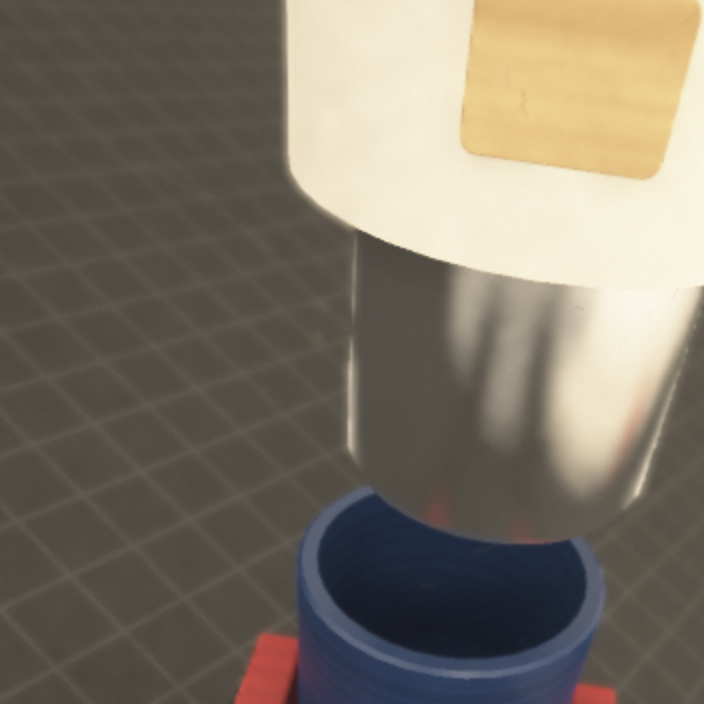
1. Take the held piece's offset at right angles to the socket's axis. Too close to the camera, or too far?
Too far.
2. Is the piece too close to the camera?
No.
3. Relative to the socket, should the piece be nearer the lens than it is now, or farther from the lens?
Nearer
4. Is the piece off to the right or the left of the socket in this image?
The right
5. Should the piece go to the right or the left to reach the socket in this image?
The left
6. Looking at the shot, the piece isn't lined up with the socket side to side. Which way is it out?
Right
